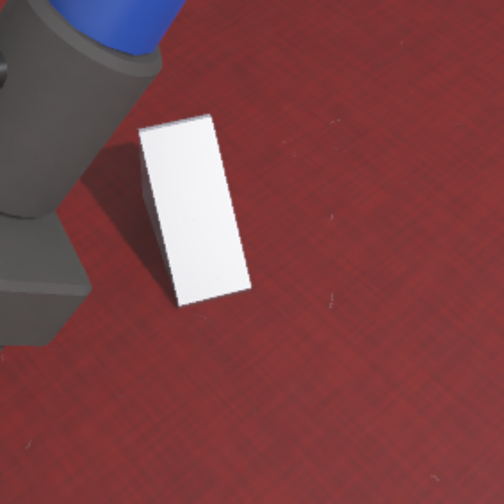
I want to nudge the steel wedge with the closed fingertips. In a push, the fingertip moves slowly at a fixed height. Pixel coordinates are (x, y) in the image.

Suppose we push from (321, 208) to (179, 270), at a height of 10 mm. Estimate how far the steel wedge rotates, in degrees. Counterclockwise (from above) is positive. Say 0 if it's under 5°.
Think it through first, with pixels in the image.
In the image, it goes mostly left.
The center of mass is at (188, 204). Projected to the push's height, it's at (188, 212).
The push's line passes below the center of mass.
Pushing left, below the center of mass, turns it clockwise.
Answer: -49
